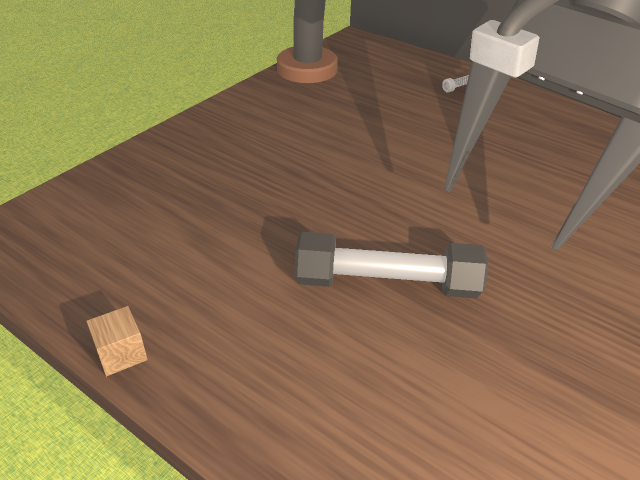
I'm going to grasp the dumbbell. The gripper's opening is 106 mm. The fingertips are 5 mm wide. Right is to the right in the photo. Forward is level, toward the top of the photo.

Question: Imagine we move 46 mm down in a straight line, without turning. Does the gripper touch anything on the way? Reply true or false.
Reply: false
